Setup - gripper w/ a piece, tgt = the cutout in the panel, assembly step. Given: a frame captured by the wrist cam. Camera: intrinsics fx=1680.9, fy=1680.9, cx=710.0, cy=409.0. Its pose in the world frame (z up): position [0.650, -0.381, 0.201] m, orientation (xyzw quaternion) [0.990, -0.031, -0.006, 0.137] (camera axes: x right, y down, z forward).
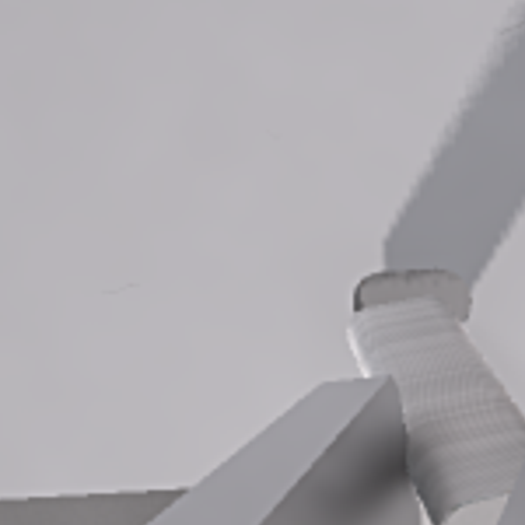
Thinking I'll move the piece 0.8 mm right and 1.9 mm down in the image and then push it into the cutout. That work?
Not yet. That move goes the wrong way. Swing the piece's tail end 18.7° left and 3.5° up in the image, pivoting on its tip. Roll it 3.1° clockwise, as seen from its tail end. Shift the piece 0.8 mm right and 1.9 mm up in the image. Then push it straight in.

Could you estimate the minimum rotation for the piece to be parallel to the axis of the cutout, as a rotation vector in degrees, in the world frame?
[-5, -18, 0]

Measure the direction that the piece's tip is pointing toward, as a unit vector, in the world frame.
[-0.32, 0.08, -0.95]
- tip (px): (400, 325)
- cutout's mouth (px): (412, 302)
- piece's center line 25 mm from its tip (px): (441, 397)
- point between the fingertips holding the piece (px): (497, 444)
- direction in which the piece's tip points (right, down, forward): [-0.32, -0.31, 0.89]
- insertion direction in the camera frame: [0.00, -0.27, 0.96]
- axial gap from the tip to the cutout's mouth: 3.1 mm
